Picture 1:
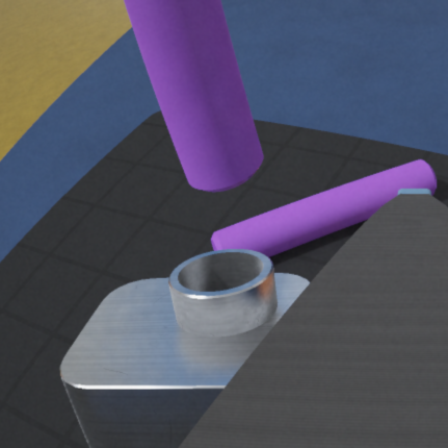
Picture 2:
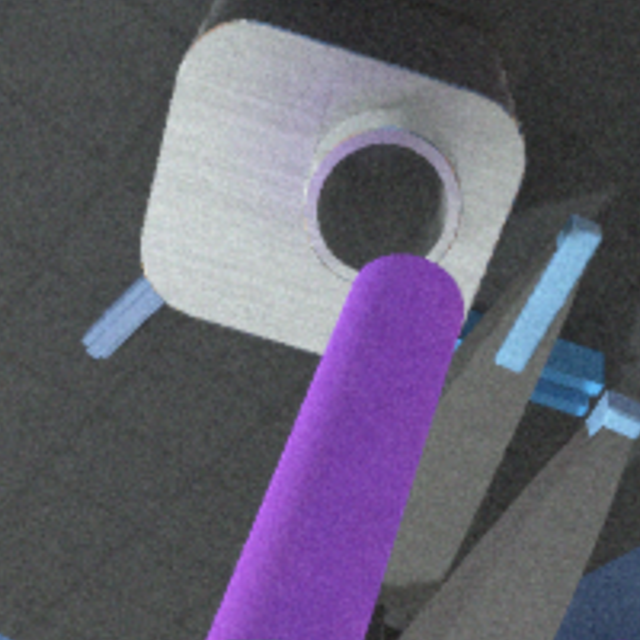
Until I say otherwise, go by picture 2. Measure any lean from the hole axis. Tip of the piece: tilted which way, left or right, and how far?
12.5° to the right
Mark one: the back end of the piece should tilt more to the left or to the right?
right
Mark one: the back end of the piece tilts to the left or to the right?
left
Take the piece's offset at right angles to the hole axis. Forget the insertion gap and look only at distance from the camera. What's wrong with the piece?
Too far from the camera.
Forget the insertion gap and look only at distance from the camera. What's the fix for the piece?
Move it toward the camera.
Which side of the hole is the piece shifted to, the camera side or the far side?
The far side, 5.0 mm.
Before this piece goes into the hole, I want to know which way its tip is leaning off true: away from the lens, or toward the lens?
Toward the lens
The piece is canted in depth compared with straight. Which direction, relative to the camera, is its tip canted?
Toward the camera
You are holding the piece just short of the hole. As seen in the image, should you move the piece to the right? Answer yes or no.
No
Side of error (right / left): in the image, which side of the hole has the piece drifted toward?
Right
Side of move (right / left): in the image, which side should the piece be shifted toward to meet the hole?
Left
